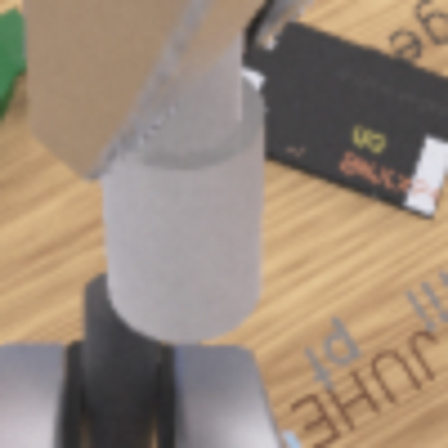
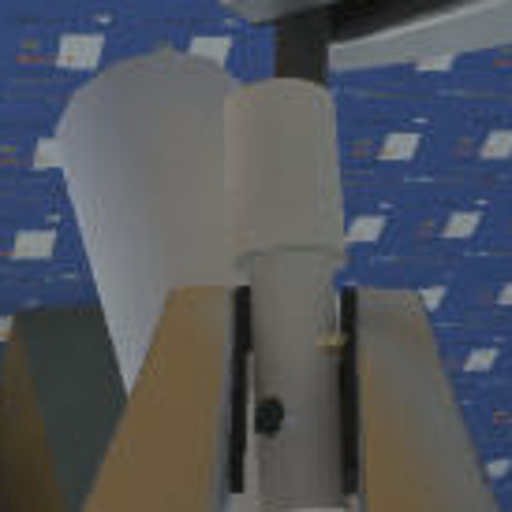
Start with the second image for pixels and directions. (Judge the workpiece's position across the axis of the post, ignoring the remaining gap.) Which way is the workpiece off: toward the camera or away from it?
Toward the camera, 4 mm.

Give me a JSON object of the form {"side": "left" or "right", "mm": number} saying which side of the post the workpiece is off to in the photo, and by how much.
{"side": "left", "mm": 2}

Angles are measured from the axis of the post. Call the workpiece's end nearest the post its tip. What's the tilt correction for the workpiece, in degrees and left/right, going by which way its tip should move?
4.3° right

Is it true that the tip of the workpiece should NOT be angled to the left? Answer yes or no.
yes

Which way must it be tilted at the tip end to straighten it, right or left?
right
